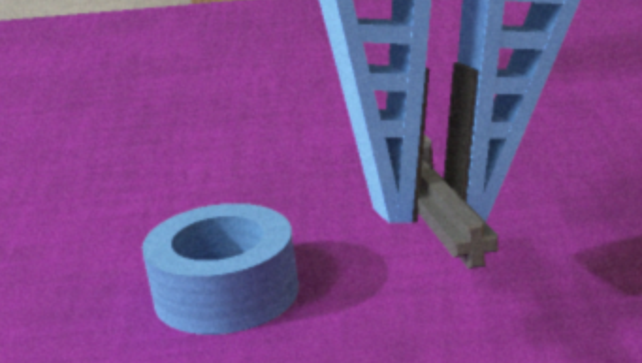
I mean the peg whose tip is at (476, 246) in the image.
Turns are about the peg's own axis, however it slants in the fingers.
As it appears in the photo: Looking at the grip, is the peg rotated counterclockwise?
Yes
